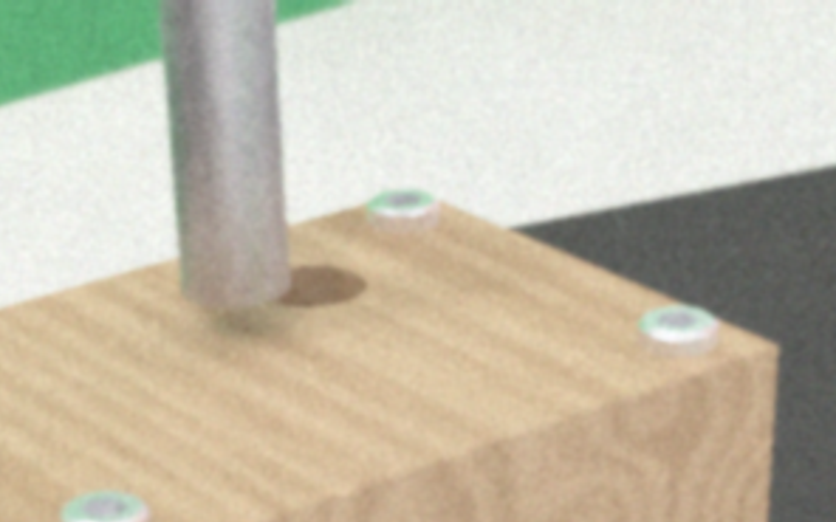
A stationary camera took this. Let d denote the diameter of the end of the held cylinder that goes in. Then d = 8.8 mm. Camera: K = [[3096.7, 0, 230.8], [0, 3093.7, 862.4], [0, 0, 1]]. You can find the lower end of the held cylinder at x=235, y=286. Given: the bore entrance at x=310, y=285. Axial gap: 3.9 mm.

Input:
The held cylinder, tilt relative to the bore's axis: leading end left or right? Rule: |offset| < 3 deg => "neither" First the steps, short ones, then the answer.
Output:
Leading end at x=235, y=286
20 mm back along its center line: x=218, y=36
If it were straight, that would be at x=227, y=36
The difference has a component of 8.3 px left
At about 13.26 px/mm, that's 8.3 / 13.26 = 0.6 mm
Its back end leans asin(0.6 / 20) = 2° that way, so its leading end points right
Answer: neither
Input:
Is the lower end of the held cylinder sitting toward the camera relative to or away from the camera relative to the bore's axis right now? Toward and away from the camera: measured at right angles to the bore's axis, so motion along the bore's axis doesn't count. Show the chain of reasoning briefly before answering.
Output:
Leading end at x=235, y=286, bore at x=310, y=285
Gap along the axis ≈ 3.9 mm
Pushed straight in, it lands at x=237, y=332
Its miss has a component of 44.6 px toward the camera
Scale that way ≈ 4.71 px/mm
Offset = 44.6 / 4.71 = 9.5 mm
Answer: Toward
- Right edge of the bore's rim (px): x=366, y=284
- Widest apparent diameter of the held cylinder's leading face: 110 px
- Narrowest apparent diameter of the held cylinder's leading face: 41 px
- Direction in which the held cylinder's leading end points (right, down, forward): [0.06, 0.84, 0.53]
